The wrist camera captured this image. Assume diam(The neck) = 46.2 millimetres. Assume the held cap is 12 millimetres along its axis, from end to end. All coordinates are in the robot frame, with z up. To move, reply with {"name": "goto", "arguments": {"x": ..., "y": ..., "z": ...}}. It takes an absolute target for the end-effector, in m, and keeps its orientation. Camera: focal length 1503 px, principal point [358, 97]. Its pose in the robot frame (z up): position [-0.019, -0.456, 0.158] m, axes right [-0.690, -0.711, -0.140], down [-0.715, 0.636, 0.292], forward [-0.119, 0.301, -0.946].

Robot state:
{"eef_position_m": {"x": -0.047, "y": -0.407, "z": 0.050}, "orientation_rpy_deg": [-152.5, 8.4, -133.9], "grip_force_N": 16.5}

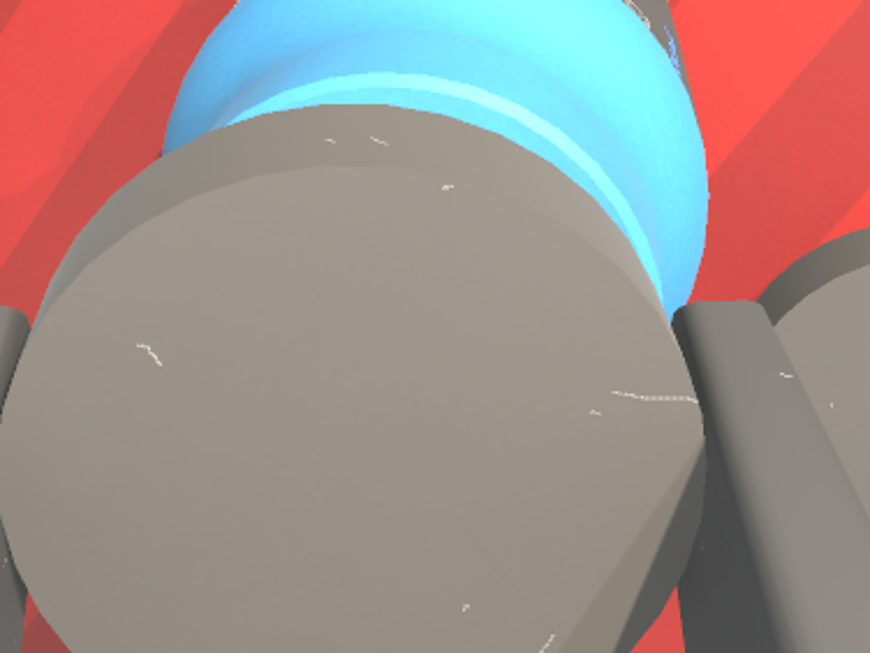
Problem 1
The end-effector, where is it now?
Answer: {"x": -0.047, "y": -0.407, "z": 0.050}
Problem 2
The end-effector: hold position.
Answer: {"name": "goto", "arguments": {"x": -0.047, "y": -0.407, "z": 0.050}}
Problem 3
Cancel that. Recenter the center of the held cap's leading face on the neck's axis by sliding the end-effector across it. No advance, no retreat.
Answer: {"name": "goto", "arguments": {"x": -0.048, "y": -0.408, "z": 0.050}}
